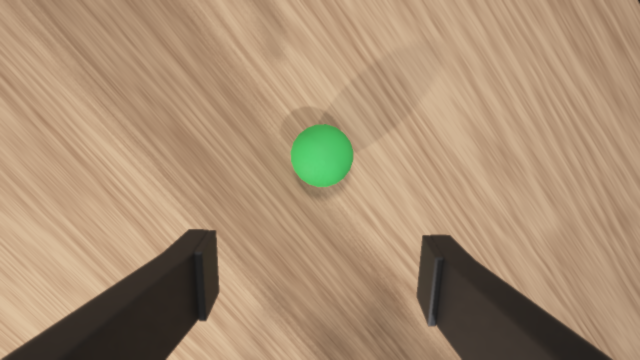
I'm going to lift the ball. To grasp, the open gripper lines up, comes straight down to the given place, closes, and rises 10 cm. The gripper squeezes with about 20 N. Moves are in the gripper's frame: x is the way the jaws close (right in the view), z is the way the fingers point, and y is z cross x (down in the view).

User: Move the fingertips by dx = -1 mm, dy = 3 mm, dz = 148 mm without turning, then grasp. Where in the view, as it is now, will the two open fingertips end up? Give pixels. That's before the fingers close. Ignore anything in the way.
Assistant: (272, 160) and (365, 162)

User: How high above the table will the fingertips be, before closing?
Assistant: 27 mm

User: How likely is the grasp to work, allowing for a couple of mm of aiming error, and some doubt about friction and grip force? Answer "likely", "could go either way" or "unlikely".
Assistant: could go either way
